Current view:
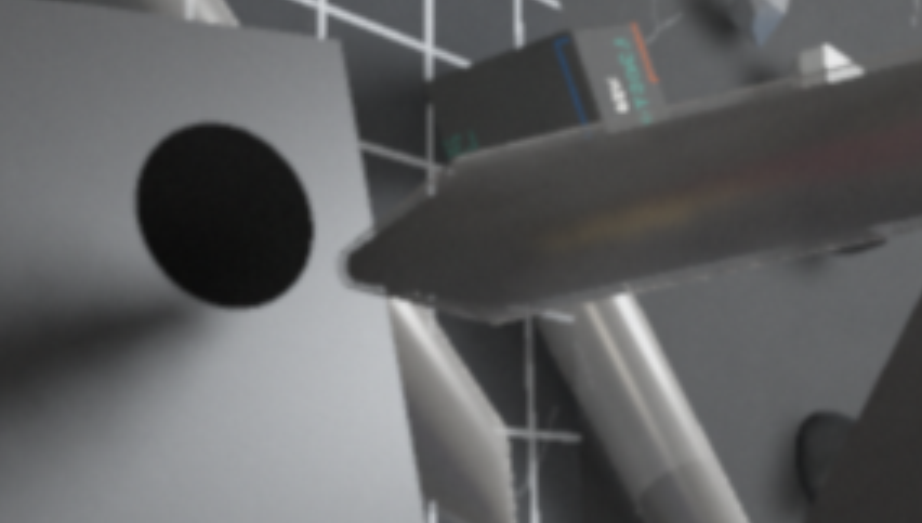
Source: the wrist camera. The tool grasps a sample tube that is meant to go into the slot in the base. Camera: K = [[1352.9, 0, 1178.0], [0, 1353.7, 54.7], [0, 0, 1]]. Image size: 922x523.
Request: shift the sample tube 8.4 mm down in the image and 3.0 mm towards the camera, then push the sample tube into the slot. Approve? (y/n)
No. That move goes the wrong way. Swing the sample tube's tail end 5 deg up in the image and 3 deg towards the camera, pivoting on its tip. Move the sample tube 8.4 mm up in the image and 3.0 mm towards the camera. Then guide it straight in.
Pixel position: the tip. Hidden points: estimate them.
(351, 268)
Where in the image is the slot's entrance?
(230, 214)
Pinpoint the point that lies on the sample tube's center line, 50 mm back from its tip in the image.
(846, 155)
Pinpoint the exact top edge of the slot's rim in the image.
(193, 123)
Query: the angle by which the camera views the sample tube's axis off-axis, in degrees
50 deg
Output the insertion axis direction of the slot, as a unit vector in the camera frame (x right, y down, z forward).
[-0.93, 0.30, 0.19]
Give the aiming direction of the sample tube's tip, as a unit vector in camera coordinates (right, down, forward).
[-0.97, 0.22, 0.13]
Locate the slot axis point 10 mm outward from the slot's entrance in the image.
(318, 184)
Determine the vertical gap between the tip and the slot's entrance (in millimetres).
7.2 mm
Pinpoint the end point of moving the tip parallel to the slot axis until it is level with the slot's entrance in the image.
(290, 289)
